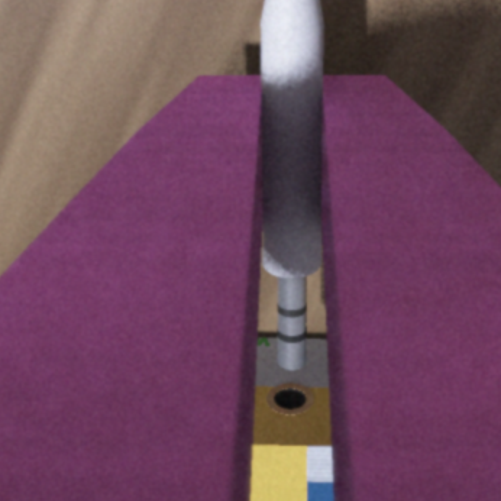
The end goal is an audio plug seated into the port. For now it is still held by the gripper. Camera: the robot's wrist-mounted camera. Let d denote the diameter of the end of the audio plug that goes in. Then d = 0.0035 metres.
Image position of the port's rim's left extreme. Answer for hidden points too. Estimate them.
(273, 398)
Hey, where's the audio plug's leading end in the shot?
(291, 364)
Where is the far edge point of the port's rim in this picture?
(290, 388)
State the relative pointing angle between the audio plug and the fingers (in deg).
90°
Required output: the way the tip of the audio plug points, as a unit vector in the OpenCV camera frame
[0.00, 0.96, 0.29]
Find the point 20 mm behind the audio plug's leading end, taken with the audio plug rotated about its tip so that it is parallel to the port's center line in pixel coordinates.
(292, 219)
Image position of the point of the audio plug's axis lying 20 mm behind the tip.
(292, 216)
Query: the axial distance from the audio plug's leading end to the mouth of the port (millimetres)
5.0 mm
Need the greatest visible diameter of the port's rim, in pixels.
33 px
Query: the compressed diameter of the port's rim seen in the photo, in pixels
22 px
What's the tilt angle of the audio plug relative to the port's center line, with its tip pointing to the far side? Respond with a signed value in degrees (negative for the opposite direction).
-1
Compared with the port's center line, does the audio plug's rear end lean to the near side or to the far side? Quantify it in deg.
far side, 1°
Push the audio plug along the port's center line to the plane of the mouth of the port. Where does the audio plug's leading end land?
(291, 398)
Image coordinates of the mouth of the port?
(290, 398)
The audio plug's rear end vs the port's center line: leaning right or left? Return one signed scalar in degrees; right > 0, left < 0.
0
